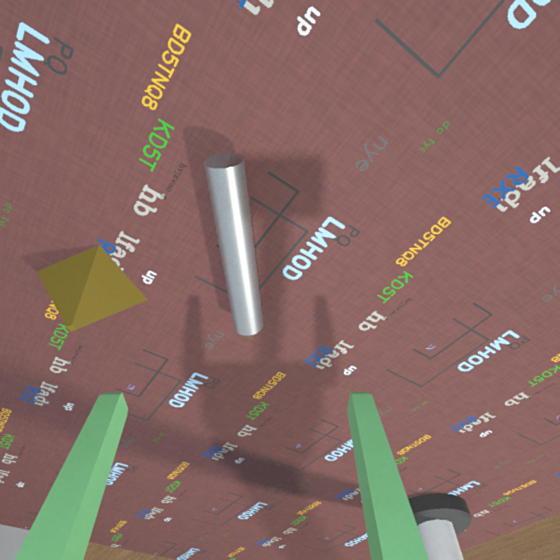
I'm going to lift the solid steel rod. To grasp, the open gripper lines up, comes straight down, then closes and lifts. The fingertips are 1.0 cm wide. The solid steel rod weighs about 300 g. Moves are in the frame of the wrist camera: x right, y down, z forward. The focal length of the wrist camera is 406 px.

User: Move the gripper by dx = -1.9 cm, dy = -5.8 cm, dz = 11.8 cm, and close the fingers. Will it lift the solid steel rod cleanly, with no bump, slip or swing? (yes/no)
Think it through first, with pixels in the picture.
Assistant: Open fingertips: (167, 247) and (284, 248)
Their height above the table: 0.7 cm
Way in: clear.
The fingers overlap it by 1.4 cm from their tips.
Width at the pads: 2.0 cm
Once gripped, the pads press on it head-on.
Weight: about 300 g
Center of mass: (238, 255), 0.3 cm horizontally from the middle of where it's gripped
The pads can hold that.
Answer: yes

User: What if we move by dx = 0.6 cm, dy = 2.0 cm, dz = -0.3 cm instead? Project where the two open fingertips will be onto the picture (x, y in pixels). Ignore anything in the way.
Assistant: (140, 470) and (370, 468)

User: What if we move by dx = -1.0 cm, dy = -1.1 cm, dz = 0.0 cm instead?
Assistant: (91, 365) and (316, 364)
